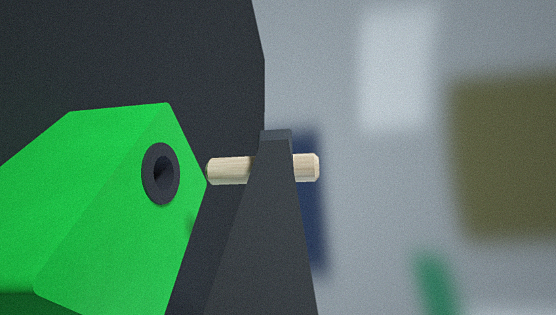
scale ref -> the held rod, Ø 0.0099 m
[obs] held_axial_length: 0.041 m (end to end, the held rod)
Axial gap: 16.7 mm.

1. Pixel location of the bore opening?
(164, 173)
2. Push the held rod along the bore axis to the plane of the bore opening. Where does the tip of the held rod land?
(167, 174)
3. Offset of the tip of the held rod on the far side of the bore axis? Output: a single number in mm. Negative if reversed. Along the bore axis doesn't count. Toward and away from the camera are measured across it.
1.9
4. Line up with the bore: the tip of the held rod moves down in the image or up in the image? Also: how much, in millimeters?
0.5 mm up
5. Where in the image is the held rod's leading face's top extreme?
(209, 162)
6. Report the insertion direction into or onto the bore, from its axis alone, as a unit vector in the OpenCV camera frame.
[-0.99, 0.06, 0.10]
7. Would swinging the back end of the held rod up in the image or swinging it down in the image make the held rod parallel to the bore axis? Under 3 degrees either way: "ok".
ok
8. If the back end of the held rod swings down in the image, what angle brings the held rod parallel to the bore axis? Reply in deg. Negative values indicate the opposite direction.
-1
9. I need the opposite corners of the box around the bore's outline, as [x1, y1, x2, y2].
[153, 155, 173, 190]
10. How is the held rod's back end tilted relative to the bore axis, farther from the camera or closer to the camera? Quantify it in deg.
2 degrees closer
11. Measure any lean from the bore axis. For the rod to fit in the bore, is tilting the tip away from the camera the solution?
No
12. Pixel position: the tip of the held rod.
(209, 171)
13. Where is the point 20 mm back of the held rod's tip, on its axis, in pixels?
(261, 169)
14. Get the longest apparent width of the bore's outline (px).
35
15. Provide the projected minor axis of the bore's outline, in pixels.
20
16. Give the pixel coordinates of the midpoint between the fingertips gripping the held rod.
(278, 153)
